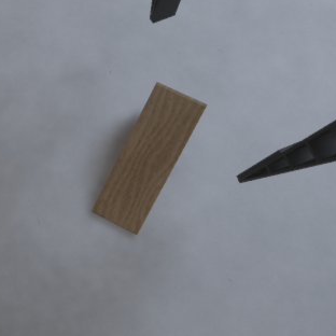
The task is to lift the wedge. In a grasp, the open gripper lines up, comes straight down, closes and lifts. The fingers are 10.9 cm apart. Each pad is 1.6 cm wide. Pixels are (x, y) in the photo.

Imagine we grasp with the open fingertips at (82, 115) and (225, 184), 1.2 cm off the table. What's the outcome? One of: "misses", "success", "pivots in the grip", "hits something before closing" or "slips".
success
